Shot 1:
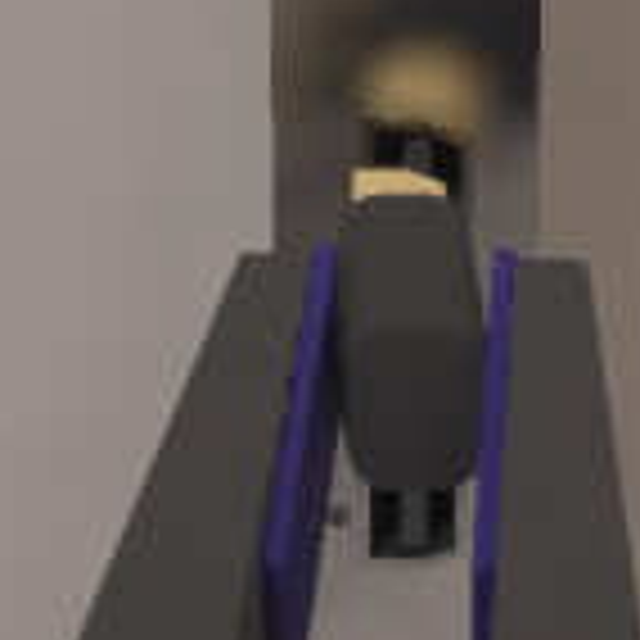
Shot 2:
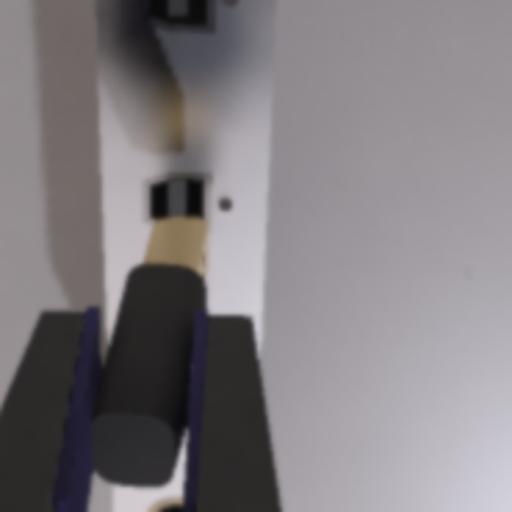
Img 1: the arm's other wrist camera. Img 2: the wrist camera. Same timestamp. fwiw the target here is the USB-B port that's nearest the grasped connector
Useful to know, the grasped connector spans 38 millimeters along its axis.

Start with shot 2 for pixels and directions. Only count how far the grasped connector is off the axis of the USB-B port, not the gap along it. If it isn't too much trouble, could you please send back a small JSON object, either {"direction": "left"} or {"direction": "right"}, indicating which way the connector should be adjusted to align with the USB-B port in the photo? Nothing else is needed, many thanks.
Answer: {"direction": "left"}

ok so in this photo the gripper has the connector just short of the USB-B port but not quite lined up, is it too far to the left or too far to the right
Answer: too far to the right

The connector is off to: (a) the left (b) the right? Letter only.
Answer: b

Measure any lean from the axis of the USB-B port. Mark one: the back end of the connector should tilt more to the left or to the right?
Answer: right

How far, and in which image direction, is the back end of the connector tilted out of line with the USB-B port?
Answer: 5.7° to the left
